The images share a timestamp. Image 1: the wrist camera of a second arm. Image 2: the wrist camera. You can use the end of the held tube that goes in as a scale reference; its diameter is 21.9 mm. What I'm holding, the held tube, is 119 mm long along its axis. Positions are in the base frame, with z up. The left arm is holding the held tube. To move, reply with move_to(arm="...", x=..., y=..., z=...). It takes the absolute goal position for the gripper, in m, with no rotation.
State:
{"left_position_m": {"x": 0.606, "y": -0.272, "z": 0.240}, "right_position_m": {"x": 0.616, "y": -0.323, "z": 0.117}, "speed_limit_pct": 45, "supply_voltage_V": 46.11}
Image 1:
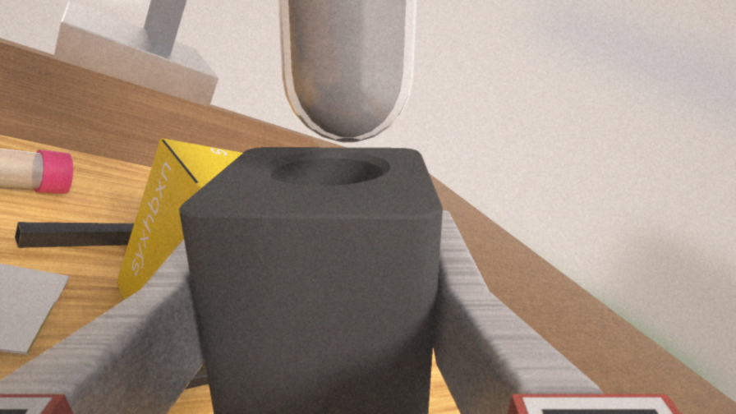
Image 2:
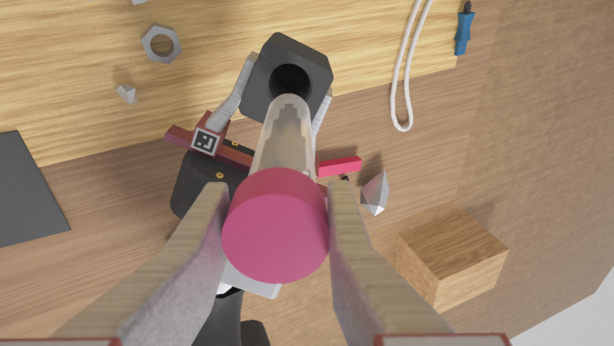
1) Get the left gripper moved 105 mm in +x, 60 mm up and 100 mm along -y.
move_to(arm="left", x=0.711, y=-0.372, z=0.300)
